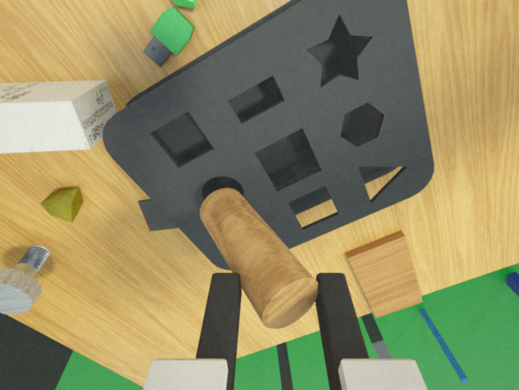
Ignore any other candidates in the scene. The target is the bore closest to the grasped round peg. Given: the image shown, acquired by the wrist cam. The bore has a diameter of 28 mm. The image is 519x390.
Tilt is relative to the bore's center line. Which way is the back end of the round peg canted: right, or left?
It's canted right.

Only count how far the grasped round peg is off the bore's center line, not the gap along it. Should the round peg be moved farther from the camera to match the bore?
Yes
